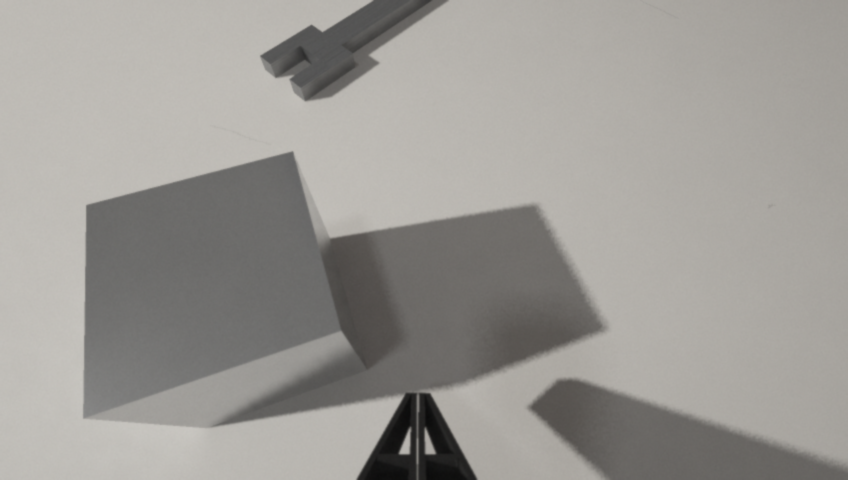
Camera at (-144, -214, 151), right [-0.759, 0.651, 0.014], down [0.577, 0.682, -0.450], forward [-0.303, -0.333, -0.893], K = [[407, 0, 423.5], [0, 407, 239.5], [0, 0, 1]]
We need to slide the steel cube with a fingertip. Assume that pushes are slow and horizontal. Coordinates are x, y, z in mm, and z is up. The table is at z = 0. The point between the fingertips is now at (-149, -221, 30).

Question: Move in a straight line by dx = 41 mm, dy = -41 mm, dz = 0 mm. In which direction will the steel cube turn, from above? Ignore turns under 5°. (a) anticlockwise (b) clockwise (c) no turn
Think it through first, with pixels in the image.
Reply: The push goes from (417, 408) to (212, 391).
In the image, it goes mostly left.
The center of mass is at (246, 299).
The push's line passes below the center of mass.
Pushing left, below the center of mass, turns it clockwise.
Answer: b

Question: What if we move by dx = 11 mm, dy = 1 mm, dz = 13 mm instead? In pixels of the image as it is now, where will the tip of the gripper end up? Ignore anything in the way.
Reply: (385, 442)

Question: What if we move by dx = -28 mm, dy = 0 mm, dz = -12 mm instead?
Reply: (484, 349)

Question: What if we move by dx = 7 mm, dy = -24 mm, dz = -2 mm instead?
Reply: (345, 358)
